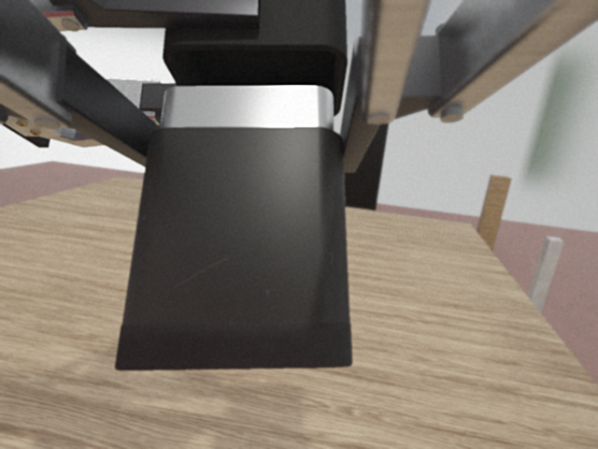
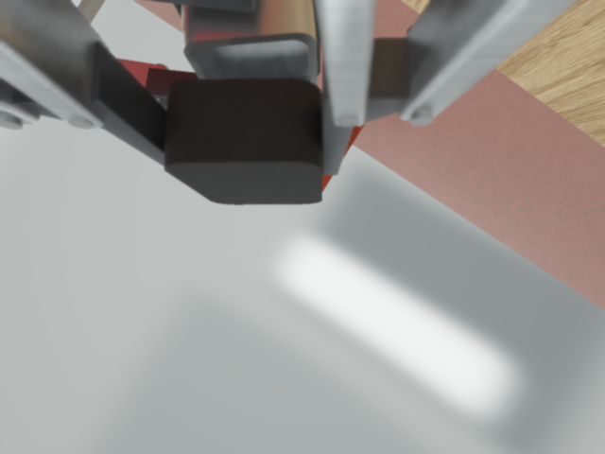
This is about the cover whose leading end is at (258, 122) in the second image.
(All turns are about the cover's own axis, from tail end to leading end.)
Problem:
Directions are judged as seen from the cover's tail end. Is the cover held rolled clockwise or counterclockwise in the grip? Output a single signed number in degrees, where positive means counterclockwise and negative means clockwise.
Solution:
0.0

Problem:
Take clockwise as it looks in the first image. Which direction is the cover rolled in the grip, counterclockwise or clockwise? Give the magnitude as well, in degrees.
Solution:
0.0°
